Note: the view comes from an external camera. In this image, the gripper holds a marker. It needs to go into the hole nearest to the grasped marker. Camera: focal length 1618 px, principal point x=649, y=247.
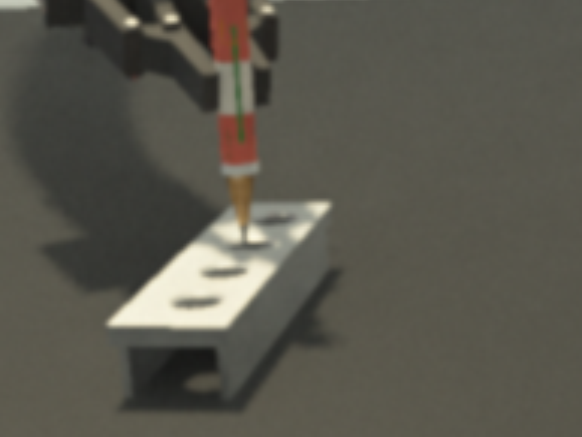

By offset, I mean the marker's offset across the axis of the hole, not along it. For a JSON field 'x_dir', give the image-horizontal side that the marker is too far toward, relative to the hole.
left
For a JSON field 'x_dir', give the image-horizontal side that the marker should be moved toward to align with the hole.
right
